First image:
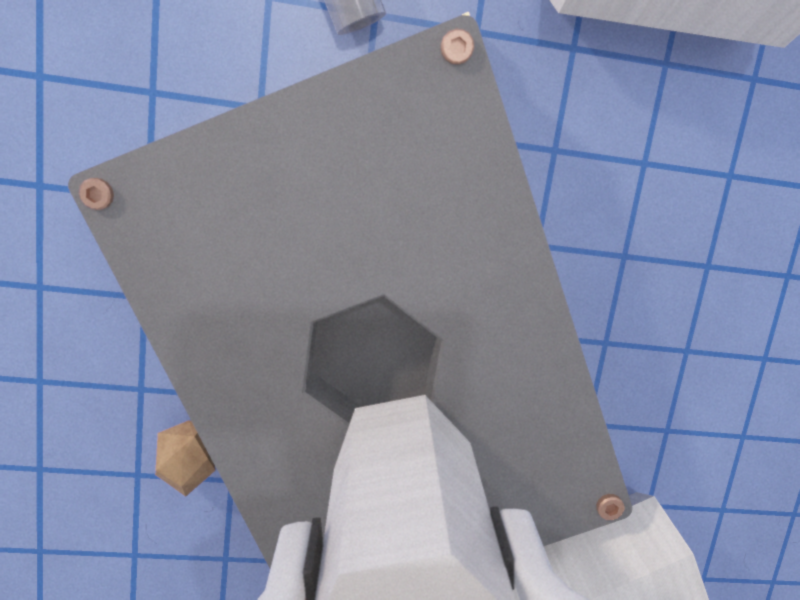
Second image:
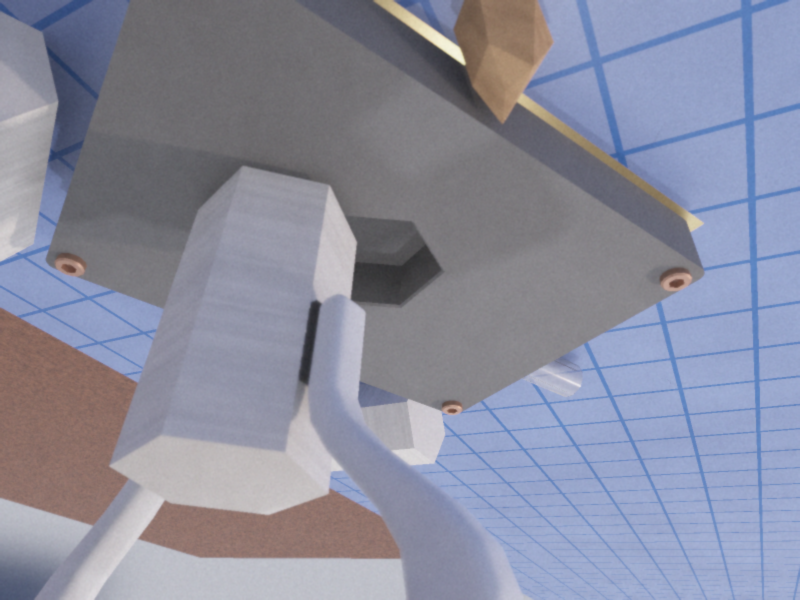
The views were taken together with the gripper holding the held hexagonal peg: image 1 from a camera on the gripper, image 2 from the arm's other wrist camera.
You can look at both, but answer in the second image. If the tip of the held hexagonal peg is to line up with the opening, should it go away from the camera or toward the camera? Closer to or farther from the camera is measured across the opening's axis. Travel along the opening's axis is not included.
away
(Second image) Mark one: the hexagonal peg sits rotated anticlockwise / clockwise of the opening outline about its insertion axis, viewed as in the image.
clockwise
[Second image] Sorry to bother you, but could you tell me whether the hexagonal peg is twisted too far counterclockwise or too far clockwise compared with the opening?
Clockwise
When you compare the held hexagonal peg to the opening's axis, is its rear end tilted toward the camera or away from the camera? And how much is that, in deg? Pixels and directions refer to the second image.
0 degrees
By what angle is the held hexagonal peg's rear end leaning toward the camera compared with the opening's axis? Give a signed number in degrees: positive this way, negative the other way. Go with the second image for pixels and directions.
0
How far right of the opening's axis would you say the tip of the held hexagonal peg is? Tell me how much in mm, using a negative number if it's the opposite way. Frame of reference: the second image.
-20.8
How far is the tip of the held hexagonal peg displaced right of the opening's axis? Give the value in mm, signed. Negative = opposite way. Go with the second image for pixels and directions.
-20.8
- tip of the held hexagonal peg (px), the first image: (402, 455)
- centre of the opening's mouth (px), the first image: (372, 367)
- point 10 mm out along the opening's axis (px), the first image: (371, 384)
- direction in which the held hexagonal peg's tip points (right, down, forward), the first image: [-0.03, -0.26, 0.96]
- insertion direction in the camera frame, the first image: [-0.03, -0.26, 0.96]
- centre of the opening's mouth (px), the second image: (368, 265)
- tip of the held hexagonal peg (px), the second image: (279, 226)
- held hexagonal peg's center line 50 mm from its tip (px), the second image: (229, 445)
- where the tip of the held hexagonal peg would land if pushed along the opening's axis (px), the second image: (281, 219)
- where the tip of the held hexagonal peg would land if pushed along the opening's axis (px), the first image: (401, 451)
